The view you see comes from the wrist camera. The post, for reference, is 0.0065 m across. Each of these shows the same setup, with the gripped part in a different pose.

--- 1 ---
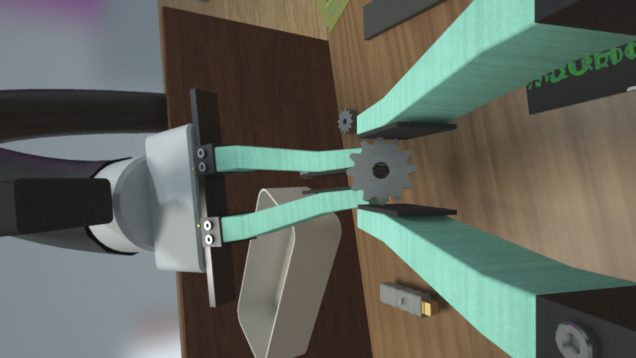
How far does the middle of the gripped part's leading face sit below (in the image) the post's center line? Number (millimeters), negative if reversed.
-1
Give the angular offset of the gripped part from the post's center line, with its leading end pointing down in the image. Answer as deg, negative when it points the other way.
2
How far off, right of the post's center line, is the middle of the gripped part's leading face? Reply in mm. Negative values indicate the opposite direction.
1
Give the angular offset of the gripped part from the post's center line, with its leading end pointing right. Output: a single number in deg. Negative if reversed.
1
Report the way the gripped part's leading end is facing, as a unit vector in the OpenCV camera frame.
[0.19, 0.05, 0.98]

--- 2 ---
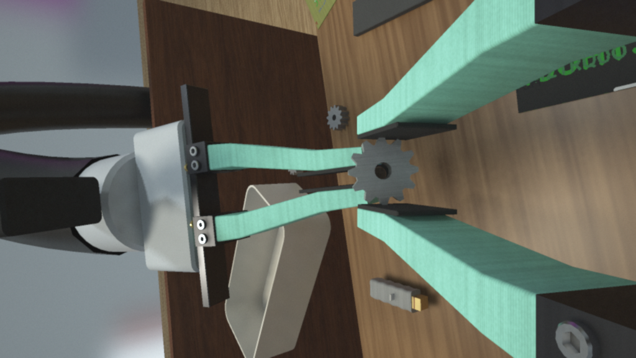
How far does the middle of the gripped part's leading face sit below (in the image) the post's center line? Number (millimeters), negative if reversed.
-1
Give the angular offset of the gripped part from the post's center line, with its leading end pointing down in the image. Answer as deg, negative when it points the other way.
0
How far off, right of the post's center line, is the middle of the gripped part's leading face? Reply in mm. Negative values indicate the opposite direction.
1
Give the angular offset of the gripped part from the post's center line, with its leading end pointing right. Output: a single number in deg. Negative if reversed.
-4
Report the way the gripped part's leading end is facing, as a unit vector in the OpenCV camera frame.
[0.07, 0.00, 1.00]

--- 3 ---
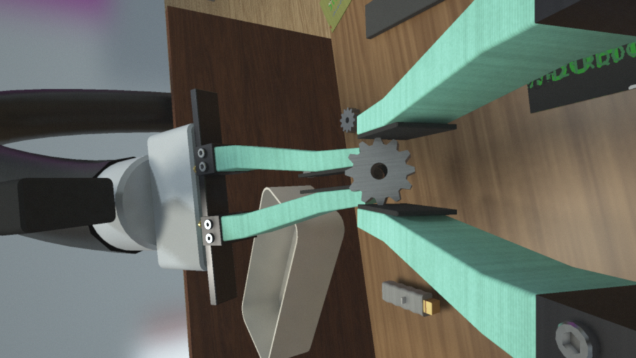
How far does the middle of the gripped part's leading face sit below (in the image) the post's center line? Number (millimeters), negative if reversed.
-1
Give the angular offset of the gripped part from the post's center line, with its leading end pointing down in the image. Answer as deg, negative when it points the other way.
2
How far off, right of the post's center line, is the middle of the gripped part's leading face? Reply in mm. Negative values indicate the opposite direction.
3
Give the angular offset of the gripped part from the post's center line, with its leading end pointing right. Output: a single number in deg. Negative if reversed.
5
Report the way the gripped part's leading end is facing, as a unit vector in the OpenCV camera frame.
[0.27, 0.05, 0.96]
